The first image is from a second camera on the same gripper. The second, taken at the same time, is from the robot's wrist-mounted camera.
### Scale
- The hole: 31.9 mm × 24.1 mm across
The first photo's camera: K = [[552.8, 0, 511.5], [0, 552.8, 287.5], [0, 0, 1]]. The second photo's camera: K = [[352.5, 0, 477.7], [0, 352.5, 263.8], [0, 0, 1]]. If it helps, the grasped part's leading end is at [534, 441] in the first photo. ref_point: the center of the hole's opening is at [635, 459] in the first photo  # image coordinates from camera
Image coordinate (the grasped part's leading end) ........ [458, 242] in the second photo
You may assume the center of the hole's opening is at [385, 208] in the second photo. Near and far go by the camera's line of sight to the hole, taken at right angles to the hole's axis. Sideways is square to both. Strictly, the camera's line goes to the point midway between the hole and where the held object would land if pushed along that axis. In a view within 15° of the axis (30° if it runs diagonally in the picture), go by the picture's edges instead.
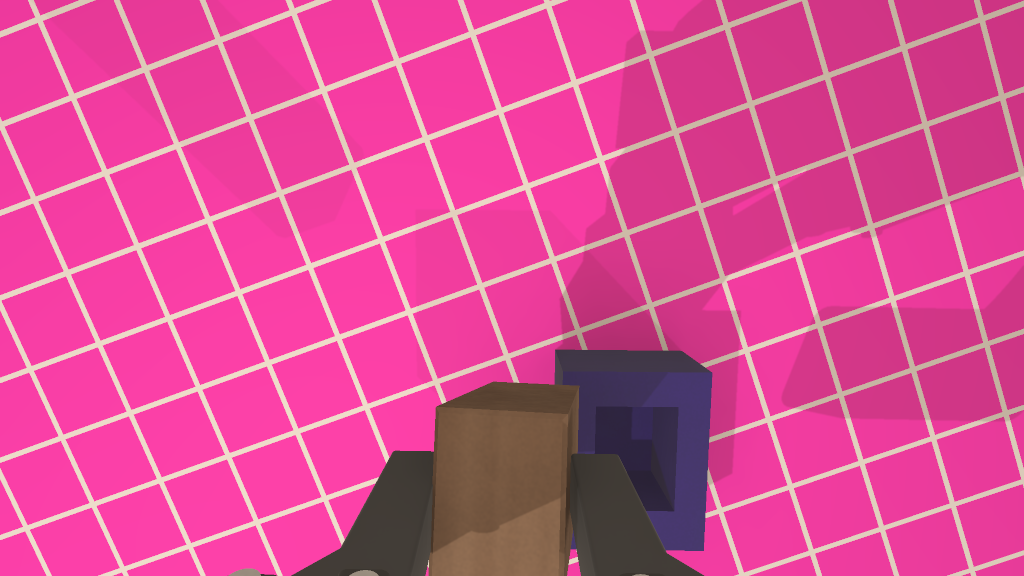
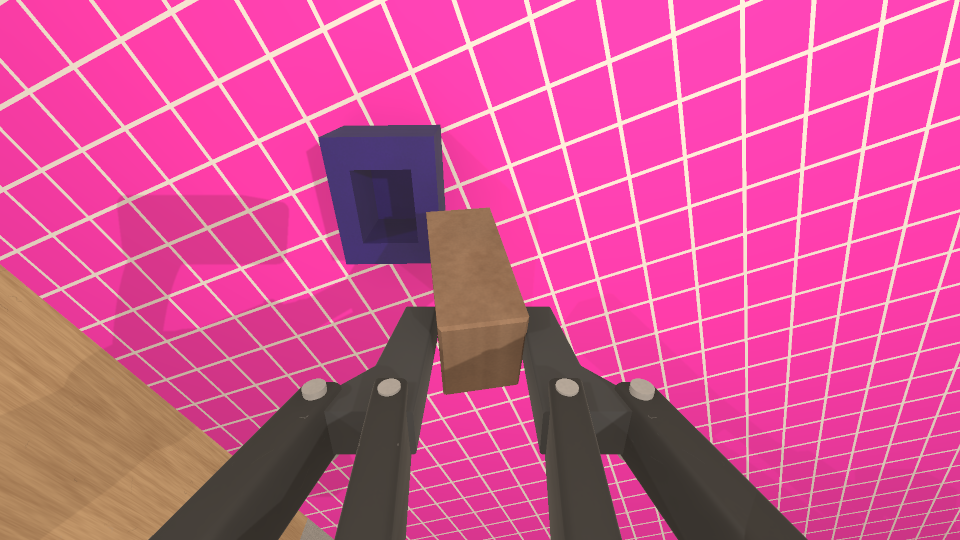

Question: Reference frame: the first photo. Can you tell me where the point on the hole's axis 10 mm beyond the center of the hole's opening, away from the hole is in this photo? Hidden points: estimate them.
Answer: [643, 474]

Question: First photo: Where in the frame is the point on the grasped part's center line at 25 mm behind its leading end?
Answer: [521, 462]

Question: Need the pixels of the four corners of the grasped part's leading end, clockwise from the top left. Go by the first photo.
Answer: [496, 384], [576, 388], [573, 500], [492, 494]

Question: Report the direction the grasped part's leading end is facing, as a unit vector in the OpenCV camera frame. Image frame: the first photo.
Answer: [0.16, 0.08, 0.98]

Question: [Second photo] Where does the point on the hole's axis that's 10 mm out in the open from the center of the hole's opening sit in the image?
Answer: [380, 217]

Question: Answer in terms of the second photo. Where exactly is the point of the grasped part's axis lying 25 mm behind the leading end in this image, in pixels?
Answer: [467, 285]

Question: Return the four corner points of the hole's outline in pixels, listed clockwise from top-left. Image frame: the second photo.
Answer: [349, 170], [410, 169], [418, 242], [363, 243]

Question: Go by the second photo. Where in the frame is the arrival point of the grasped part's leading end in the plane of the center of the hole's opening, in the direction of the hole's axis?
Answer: [460, 229]

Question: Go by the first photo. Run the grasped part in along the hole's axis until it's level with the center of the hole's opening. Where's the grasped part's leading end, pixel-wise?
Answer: [532, 425]

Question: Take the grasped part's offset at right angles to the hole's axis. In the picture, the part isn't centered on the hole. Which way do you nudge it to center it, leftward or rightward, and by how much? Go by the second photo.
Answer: Leftward, 32.0 mm

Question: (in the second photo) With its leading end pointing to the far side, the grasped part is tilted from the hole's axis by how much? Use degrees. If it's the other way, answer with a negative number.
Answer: -7

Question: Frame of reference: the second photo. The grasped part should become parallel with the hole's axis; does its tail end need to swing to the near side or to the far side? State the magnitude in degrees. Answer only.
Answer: 7° to the near side

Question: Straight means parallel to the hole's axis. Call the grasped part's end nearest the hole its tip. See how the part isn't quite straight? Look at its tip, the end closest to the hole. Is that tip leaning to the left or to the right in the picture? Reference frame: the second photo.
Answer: Left

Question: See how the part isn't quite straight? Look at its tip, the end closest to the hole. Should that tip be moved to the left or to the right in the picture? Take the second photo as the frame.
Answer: Right

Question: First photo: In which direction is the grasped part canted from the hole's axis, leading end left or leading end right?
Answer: Right

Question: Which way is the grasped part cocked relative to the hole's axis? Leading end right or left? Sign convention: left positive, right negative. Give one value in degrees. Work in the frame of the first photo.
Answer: -5
